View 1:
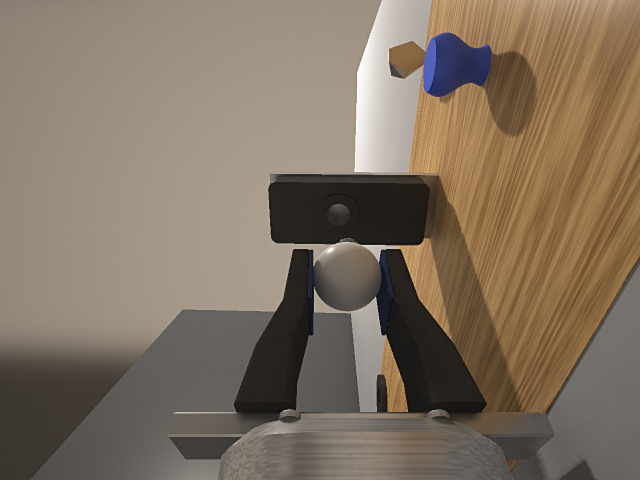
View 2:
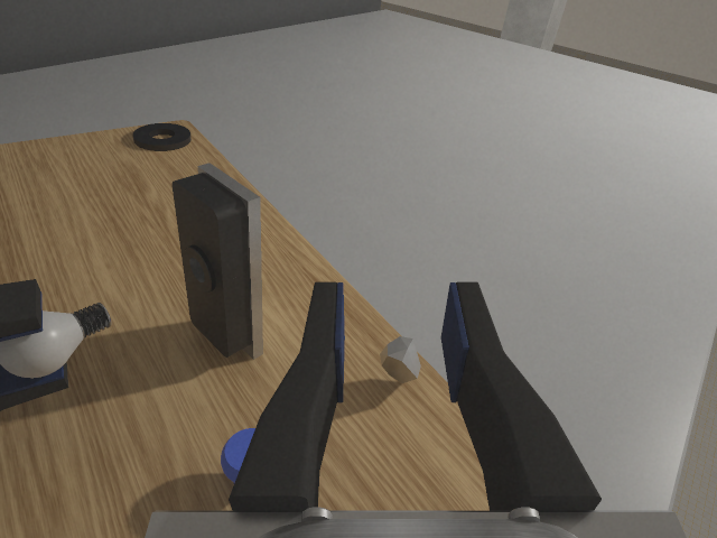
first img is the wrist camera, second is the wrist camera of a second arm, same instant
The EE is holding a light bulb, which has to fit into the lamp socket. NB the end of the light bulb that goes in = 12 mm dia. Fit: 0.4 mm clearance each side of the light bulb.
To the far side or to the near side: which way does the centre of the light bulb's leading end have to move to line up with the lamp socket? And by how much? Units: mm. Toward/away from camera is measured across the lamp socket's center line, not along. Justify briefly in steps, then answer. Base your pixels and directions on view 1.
View 1: leading end at (348, 250), lamp socket at (338, 214)
View 2: leading end at (104, 314), lamp socket at (197, 270)
Let g be the gap along the axis, d the offset away from view 1's camera, and s the offset to the right in view 1
s ≈ 3.8 mm
In view 1 it looks 15.8 mm out along the axis: 0.33 g + 0.94 d - 0.03 s = 15.8
In view 2 it looks 41.7 mm out along the axis: 0.93 g + 0.29 d + 0.22 s = 41.7
Solving: g = 43.4 mm, d = 1.7 mm
=> 1.7 mm to the near side
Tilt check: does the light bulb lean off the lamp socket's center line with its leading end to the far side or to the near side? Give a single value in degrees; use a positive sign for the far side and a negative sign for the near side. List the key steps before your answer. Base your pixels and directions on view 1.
Leading end at (348, 250)
30 mm back along its center line: (346, 279)
If it were straight, that would be at (350, 284)
The difference has a component of 4.4 px to the near side
At about 2.36 px/mm, that's 4.4 / 2.36 = 1.9 mm
Its back end leans asin(1.9 / 30) = 4° that way, so its leading end points to the far side
=> 4
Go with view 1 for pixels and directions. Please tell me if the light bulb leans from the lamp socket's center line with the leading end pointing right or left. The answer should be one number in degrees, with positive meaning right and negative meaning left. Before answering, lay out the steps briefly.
Leading end at (348, 250)
30 mm back along its center line: (346, 279)
If it were straight, that would be at (350, 284)
The difference has a component of 3.9 px left
At about 2.71 px/mm, that's 3.9 / 2.71 = 1.4 mm
Its back end leans asin(1.4 / 30) = 3° that way, so its leading end points right
=> 3
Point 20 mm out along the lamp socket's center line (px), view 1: (338, 228)
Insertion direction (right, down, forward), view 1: [0.04, -0.40, 0.92]
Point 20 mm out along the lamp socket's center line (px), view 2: (157, 287)
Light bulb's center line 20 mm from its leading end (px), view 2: (55, 335)
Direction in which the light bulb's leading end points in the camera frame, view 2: [0.65, -0.36, 0.67]
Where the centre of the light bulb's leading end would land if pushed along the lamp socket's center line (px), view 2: (196, 275)
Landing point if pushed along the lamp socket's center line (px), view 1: (345, 217)
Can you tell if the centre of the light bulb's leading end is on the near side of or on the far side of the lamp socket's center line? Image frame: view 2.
Far side
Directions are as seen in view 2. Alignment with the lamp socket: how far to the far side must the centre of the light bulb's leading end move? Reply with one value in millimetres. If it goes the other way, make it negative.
-3.6
